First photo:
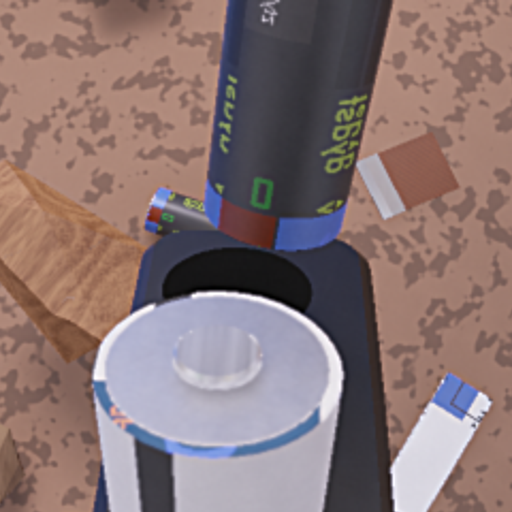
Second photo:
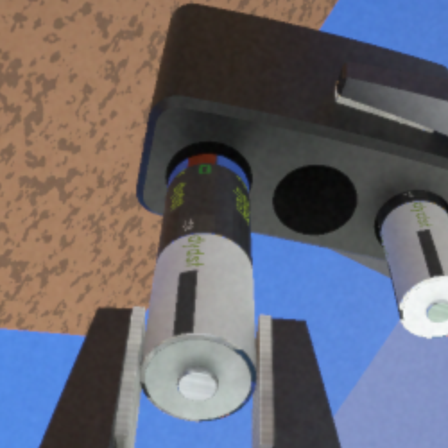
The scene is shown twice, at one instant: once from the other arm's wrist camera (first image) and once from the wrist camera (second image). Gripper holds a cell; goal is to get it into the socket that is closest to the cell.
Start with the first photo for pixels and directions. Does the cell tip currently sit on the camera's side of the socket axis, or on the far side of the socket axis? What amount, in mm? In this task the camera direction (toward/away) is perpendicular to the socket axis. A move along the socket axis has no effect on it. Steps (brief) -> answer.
The first photo: tip at [272, 214], socket at [237, 288]
The second photo: tip at [208, 190], socket at [208, 178]
Let g be the gap along the axis, d the offset away from the first photo's camera, and s the offset to the right in the first photo
s ≈ 4.4 mm
In the first photo it looks 10.2 mm out along the axis: 0.8 g + 0.6 d - 0.01 s = 10.2
In the second photo it looks 0.0 mm across the axis (right is positive): -0.99 d + 0.15 s = 0.0
Solving: g = 12.3 mm, d = 0.7 mm
Final answer: 0.7 mm to the far side

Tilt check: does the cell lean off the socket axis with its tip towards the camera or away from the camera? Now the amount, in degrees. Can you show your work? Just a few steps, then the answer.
If it were straight, the cell would be seen about 58° from end-on
It's seen about 59° from end-on
Its back end leans 59 - 58 = 1° away from the camera, so its tip points towards the camera
Final answer: 1° towards

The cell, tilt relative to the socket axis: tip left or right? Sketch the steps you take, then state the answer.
Tip at [272, 214]
30 mm back along its center line: [309, 5]
If it were straight, that would be at [283, 3]
The difference has a component of 25.4 px right
At about 8.93 px/mm, that's 25.4 / 8.93 = 2.8 mm
Its back end leans asin(2.8 / 30) = 5° that way, so its tip points left
Final answer: left
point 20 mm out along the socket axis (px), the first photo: [240, 165]
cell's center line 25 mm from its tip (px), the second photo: [205, 247]
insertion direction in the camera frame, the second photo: [0.06, -0.76, 0.65]
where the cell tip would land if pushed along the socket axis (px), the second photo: [209, 163]
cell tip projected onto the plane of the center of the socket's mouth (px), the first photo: [268, 287]

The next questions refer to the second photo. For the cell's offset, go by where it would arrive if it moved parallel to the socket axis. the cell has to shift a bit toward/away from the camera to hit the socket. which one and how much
away, 4.5 mm

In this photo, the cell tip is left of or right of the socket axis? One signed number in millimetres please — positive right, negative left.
0.0
